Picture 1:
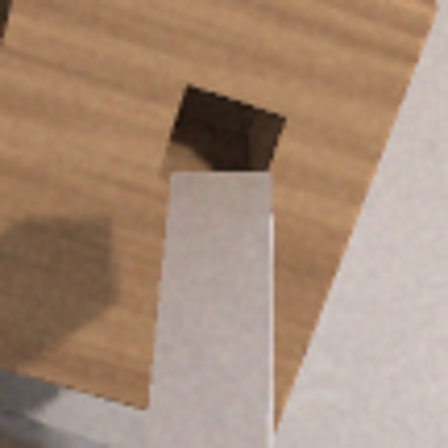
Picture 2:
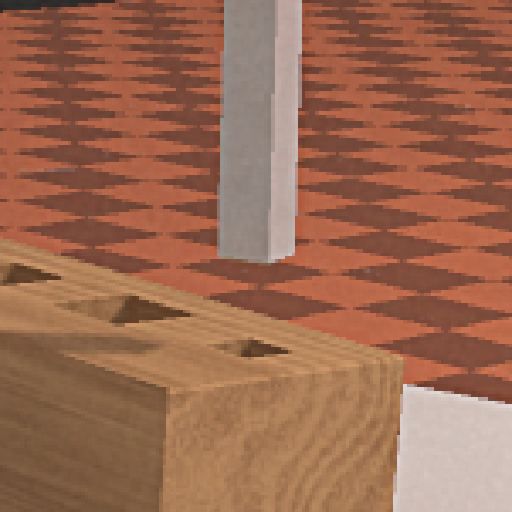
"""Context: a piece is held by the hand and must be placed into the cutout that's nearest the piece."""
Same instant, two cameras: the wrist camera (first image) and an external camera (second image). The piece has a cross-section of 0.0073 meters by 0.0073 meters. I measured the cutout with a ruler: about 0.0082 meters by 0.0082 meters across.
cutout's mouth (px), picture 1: (221,148)
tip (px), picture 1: (223,215)
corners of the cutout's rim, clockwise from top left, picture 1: (186,83), (287,117), (254,210), (155,179)
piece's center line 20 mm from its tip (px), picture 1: (217,347)
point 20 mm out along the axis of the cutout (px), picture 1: (225,261)
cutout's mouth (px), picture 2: (249,348)
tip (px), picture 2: (256,257)
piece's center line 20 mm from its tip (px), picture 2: (260,105)
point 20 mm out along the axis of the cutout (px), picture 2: (260,198)
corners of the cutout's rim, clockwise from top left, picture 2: (204,345), (252,338), (295,351), (247,358)
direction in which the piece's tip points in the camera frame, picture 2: [0.01, 0.97, 0.24]
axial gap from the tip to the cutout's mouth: 12.2 mm
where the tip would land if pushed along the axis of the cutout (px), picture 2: (249,348)
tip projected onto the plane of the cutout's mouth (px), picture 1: (221,149)
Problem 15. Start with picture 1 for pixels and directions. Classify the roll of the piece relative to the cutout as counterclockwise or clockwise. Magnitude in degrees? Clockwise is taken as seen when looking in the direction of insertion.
20.6 degrees counterclockwise
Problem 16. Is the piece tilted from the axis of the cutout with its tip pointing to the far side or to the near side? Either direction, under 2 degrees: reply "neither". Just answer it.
neither
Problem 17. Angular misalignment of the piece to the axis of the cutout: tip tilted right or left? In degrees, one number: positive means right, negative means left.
2.3
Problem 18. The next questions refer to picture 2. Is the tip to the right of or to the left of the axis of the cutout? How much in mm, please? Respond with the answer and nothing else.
0.0 mm
